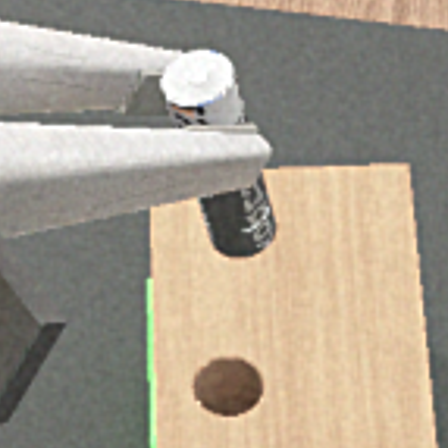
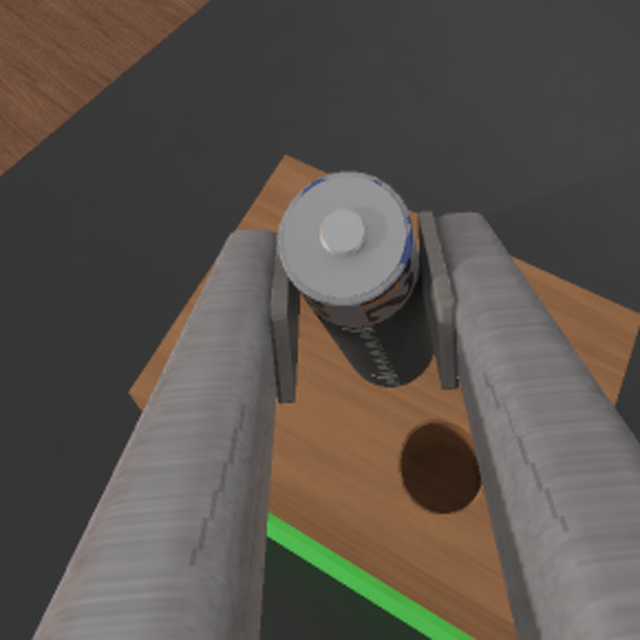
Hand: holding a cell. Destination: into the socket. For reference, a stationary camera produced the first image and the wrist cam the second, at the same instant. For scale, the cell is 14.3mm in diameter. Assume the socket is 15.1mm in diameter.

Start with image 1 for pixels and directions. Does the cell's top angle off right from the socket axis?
no

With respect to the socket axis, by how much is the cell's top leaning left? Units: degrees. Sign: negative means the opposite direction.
10

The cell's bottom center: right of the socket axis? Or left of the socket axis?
right

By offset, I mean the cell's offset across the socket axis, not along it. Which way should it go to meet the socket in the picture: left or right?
Left

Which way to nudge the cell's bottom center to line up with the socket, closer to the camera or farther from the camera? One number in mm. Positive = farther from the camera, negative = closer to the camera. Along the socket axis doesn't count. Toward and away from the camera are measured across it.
-12.1

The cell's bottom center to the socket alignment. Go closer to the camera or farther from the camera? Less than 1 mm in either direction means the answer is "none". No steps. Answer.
closer

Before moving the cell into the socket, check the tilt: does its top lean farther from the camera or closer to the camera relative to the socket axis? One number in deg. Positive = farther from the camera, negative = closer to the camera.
1

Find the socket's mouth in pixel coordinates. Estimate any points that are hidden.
(229, 386)

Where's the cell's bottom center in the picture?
(243, 232)

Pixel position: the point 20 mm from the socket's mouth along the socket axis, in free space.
(228, 332)

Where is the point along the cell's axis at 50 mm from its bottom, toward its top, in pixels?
(197, 77)

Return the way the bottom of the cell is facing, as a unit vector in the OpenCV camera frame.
[0.15, 0.64, 0.75]

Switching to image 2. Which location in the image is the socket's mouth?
(442, 465)

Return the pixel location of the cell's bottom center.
(390, 337)

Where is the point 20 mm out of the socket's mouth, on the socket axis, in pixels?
(447, 433)

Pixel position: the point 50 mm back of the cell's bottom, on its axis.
(344, 234)

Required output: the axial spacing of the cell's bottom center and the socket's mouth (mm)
38.6 mm

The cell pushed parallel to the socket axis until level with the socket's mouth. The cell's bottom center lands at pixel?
(391, 414)

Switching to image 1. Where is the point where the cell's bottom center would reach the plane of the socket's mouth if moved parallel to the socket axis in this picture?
(243, 339)

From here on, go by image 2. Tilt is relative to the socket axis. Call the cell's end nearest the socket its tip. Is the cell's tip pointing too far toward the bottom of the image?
No
